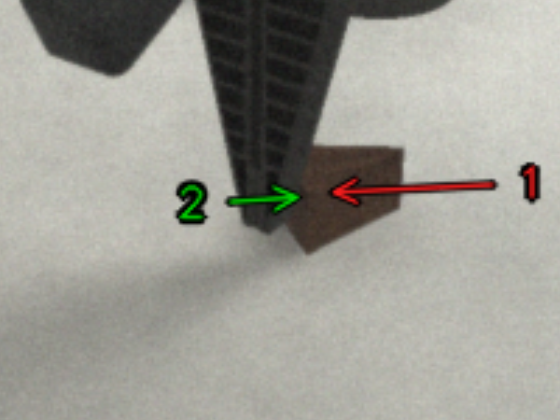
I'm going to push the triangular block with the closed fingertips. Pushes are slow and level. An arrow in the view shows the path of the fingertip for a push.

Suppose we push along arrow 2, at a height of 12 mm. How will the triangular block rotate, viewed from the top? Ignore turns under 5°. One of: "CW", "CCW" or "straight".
straight

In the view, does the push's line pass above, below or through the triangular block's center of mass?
Through it
